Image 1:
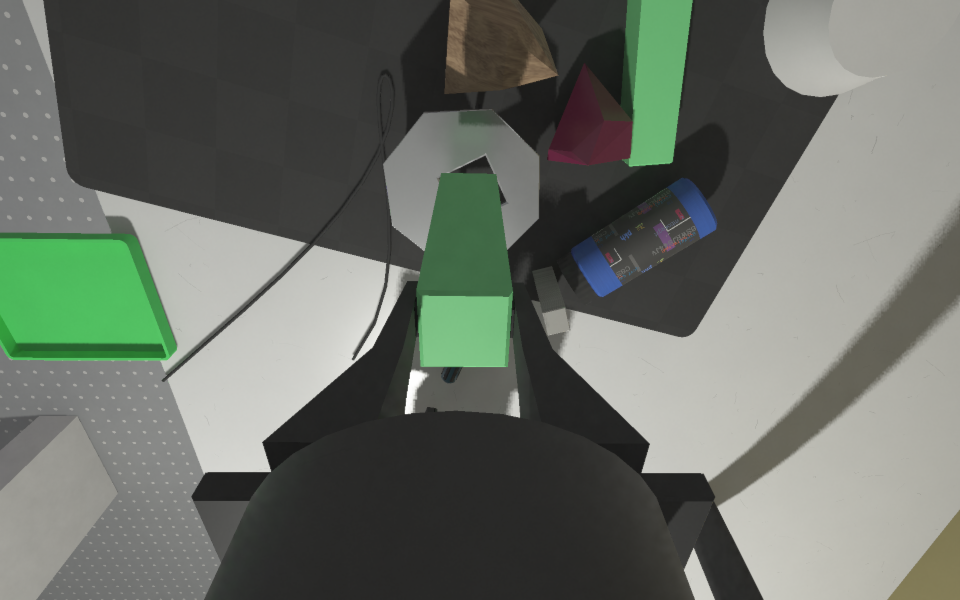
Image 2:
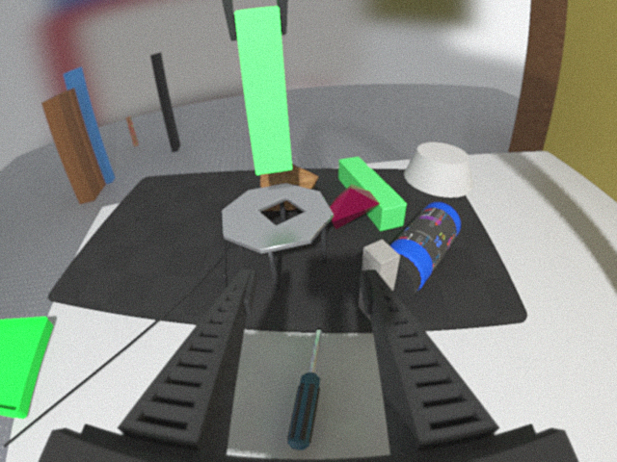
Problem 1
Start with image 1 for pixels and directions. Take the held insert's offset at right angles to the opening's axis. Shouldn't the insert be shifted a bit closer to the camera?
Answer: No
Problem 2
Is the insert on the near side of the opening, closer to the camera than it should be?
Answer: Yes
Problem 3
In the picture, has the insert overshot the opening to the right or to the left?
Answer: It has overshot to the left.
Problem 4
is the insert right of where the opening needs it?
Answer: no
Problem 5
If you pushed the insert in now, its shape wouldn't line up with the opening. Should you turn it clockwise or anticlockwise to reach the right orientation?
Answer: Turn it anticlockwise.
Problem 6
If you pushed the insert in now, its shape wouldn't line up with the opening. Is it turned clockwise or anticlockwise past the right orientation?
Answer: It's turned clockwise past it.
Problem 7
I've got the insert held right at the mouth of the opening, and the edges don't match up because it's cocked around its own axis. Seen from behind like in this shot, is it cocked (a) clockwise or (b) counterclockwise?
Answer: a
